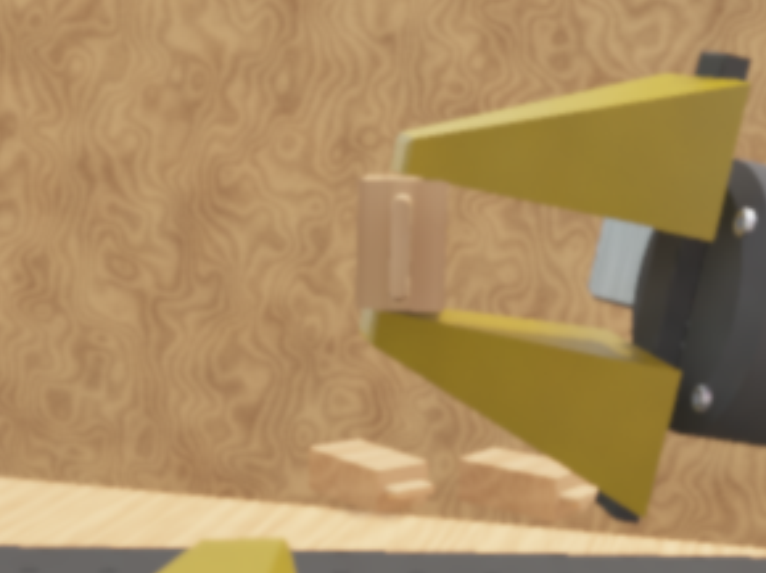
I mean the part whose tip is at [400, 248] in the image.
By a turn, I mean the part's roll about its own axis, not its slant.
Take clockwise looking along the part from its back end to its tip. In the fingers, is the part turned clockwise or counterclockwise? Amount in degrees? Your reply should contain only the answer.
Clockwise, 10°
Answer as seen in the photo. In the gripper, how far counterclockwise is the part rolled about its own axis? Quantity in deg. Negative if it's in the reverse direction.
10
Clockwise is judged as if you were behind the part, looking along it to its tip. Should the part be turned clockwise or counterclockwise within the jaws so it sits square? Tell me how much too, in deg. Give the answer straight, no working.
Counterclockwise, 10°
